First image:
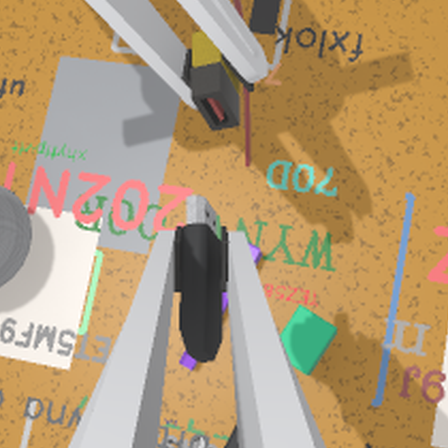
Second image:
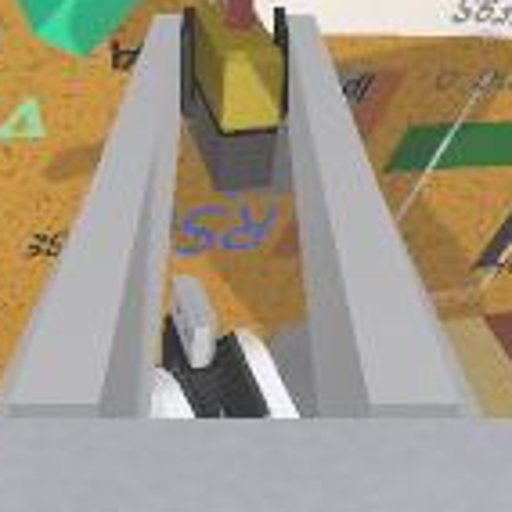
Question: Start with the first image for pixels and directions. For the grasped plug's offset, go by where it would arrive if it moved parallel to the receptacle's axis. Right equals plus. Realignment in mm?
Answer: 3.3 mm
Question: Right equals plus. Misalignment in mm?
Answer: -3.3 mm
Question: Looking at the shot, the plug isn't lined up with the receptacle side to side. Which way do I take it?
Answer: Right
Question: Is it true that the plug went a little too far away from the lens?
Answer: Yes
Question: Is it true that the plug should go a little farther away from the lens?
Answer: No
